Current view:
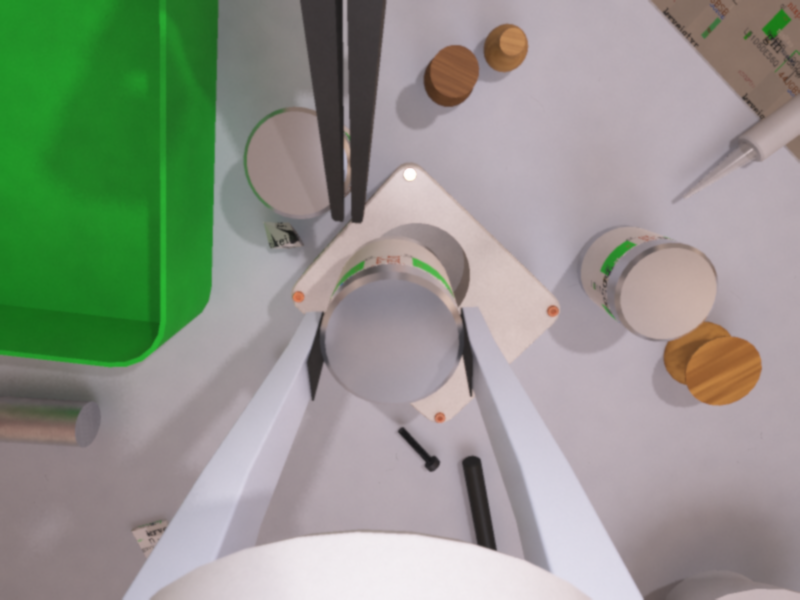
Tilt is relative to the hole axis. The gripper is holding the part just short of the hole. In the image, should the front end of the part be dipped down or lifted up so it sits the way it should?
down

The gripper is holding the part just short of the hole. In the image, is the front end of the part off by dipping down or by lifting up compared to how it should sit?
up

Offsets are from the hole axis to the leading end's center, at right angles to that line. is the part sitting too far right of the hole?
no

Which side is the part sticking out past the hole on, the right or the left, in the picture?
left

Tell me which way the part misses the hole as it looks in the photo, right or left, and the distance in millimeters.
Left, 10.2 millimeters
